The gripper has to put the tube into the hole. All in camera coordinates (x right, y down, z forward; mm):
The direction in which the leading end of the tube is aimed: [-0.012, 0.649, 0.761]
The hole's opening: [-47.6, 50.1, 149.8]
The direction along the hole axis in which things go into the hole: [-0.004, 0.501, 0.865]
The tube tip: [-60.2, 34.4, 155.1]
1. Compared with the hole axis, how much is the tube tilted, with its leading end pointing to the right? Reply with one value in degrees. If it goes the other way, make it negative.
0

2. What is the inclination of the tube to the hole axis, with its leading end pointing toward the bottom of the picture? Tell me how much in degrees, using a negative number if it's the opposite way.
10

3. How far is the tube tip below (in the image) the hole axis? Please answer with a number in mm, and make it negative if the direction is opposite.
-16.2

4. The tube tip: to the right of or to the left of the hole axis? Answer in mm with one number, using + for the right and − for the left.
-12.6
